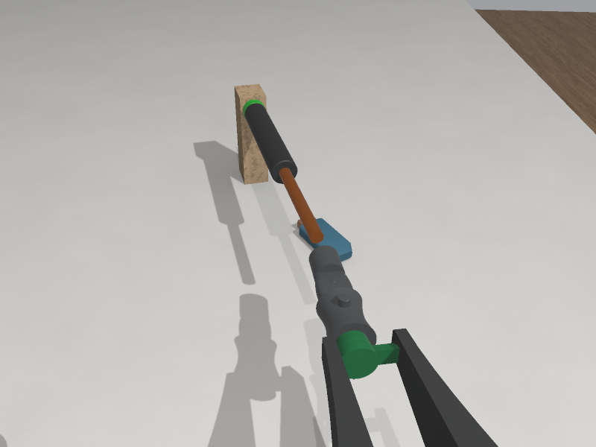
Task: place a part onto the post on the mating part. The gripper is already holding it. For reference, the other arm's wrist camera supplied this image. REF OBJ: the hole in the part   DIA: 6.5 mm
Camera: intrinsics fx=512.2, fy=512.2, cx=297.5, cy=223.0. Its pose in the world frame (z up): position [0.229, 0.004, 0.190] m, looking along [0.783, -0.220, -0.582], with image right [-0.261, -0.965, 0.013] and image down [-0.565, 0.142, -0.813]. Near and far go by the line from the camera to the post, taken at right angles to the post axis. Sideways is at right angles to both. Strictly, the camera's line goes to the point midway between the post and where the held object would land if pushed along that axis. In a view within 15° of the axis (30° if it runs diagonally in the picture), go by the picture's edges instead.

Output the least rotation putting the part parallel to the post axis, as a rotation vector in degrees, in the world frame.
[0, -4, 7]
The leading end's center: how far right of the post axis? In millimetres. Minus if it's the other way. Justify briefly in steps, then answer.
Leading end at [323, 257], post at [317, 237]
Gap along the axis ≈ 11.9 mm
Pushed straight on, it lands at [315, 240]
Its miss has a component of 2.9 px left
Scale that way ≈ 2.3 px/mm
Offset = 2.9 / 2.3 = 1.3 mm
So: -1.3
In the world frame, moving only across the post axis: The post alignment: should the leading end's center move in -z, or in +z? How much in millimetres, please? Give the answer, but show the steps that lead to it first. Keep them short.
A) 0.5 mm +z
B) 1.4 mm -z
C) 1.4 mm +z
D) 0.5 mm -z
Move right ≈ 1.2 mm, along [0.00, -0.92, 0.38]
Move away from the camera ≈ -1.0 mm, along [0.00, -0.38, -0.92]
z: 1.2 × 0.38 + -1.0 × -0.92 = 1.4 mm
So: C
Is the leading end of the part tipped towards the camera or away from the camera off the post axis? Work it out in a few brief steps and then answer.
If it were straight, the part would be seen about 43° from end-on
It's seen about 37° from end-on
Its rear end leans 43 - 37 = 6° towards the camera, so its leading end points away from the camera
So: Away
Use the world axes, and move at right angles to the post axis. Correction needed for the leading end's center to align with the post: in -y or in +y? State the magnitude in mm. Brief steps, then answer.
Move right ≈ 1.2 mm, along [0.00, -0.92, 0.38]
Move away from the camera ≈ -1.0 mm, along [0.00, -0.38, -0.92]
y: 1.2 × -0.92 + -1.0 × -0.38 = -0.7 mm
So: -y, 0.7 mm
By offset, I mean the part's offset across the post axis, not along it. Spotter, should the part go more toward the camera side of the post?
Yes
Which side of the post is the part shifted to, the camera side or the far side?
The far side, 1.0 mm.
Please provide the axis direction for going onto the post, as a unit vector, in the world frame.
[1.00, 0.00, 0.00]
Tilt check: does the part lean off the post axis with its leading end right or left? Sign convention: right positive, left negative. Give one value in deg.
5
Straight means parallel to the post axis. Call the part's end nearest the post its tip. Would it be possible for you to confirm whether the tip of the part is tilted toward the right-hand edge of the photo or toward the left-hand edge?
It is tilted toward the right-hand edge.
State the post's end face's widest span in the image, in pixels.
14 px
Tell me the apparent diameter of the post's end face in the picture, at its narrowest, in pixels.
11 px
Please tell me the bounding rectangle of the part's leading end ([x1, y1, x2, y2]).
[308, 245, 338, 269]
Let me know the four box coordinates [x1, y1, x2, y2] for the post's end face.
[310, 231, 323, 243]
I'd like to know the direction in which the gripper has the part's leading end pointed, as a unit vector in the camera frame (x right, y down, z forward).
[-0.15, -0.51, 0.85]
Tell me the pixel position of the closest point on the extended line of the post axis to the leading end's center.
[325, 254]
